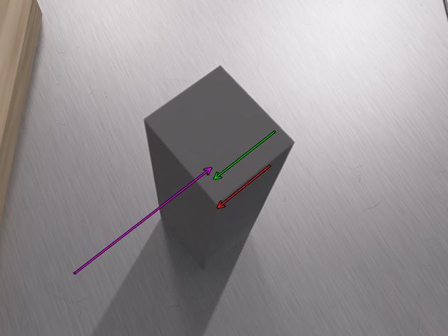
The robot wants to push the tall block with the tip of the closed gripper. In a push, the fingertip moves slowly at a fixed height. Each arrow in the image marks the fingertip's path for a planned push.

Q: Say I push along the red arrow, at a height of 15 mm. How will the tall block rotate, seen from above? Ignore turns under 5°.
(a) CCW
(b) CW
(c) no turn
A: c
